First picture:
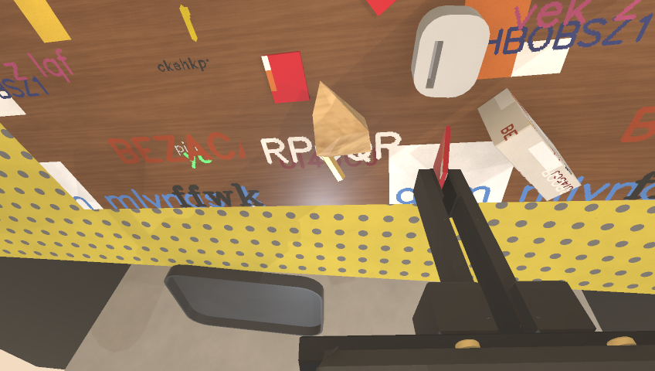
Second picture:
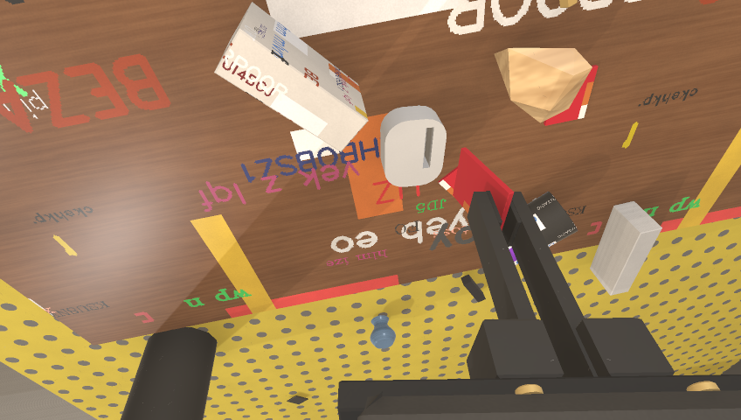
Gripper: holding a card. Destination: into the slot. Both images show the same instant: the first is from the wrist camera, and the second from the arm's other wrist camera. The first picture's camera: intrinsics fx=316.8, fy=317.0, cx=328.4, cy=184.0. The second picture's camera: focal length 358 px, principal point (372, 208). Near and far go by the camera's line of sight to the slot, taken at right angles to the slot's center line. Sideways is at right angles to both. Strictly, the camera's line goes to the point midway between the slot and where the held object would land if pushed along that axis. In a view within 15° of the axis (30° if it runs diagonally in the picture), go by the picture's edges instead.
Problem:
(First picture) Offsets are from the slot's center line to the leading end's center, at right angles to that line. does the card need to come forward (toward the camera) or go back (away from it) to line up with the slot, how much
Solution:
forward, 17.1 mm

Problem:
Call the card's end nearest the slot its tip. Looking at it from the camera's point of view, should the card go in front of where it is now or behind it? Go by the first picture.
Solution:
front

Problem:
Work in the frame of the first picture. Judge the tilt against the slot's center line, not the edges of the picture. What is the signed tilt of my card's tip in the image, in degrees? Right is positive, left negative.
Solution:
11°

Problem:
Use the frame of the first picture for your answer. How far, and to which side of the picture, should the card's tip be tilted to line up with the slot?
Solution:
11° to the left

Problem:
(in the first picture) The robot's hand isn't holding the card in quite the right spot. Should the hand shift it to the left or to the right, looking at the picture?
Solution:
It should shift it to the right.

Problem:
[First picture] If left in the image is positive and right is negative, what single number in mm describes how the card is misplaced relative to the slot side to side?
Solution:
+7.1 mm

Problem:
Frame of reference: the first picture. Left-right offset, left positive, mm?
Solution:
7.1 mm
